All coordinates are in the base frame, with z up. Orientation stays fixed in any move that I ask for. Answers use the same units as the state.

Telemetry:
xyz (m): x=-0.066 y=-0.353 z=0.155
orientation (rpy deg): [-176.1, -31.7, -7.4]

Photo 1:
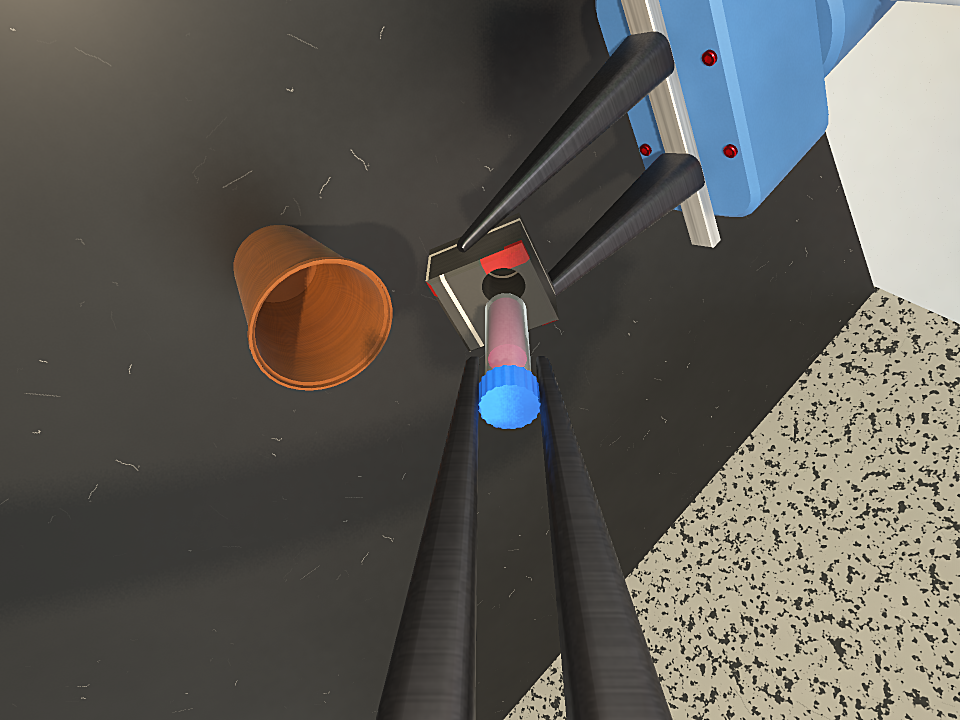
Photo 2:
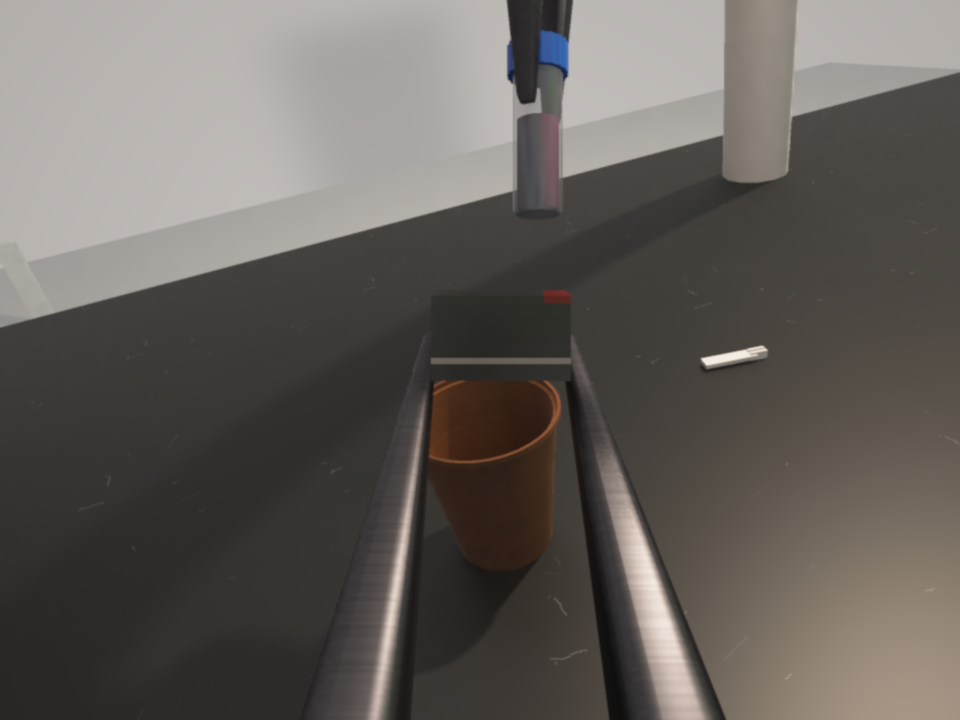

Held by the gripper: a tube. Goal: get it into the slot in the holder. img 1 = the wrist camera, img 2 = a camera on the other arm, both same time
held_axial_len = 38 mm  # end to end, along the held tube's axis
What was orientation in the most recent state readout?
[-176.1, -31.7, -7.4]

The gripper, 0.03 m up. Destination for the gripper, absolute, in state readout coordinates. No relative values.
x=-0.066 y=-0.353 z=0.185
